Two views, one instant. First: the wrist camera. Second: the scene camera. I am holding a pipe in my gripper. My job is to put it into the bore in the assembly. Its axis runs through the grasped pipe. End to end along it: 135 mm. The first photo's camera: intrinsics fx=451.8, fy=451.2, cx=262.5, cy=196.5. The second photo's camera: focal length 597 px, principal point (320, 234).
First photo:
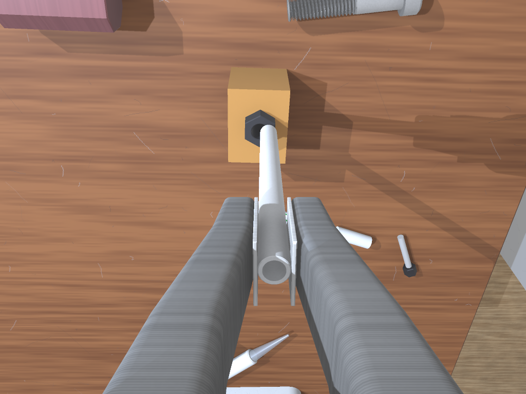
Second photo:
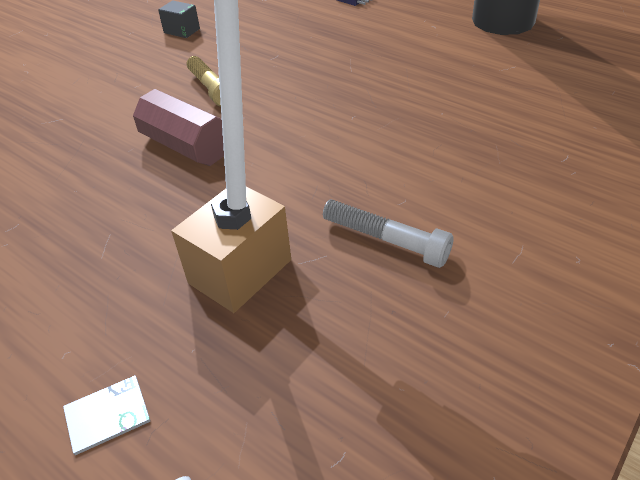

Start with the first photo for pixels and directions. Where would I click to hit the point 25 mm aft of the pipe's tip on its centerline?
(269, 146)
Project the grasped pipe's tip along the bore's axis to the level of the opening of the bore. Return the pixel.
(268, 131)
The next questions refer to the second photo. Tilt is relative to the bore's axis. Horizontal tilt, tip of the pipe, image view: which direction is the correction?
Right
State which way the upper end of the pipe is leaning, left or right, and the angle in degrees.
Right, 7 degrees
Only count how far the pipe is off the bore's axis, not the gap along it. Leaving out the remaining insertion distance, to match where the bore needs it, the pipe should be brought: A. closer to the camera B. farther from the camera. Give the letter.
B
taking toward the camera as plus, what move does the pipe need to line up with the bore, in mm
-3 mm
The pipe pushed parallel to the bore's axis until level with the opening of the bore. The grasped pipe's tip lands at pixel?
(237, 207)
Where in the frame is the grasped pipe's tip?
(236, 204)
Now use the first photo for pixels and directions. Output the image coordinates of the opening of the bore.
(259, 131)
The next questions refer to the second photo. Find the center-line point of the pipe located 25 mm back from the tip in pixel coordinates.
(234, 156)
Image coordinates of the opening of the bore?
(229, 204)
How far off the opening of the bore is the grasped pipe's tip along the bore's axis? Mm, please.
2 mm
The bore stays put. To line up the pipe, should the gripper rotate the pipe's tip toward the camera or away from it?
Rotate the tip 7° away from the camera.
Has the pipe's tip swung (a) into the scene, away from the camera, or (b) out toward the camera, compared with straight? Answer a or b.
b
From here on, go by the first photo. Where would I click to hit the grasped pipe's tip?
(268, 132)
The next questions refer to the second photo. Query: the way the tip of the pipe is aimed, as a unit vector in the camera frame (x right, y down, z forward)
[-0.04, 0.80, 0.60]
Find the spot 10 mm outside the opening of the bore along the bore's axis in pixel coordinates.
(226, 188)
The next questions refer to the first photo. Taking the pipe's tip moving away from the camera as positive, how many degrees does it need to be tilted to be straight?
-9°
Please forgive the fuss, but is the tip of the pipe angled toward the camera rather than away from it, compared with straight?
No
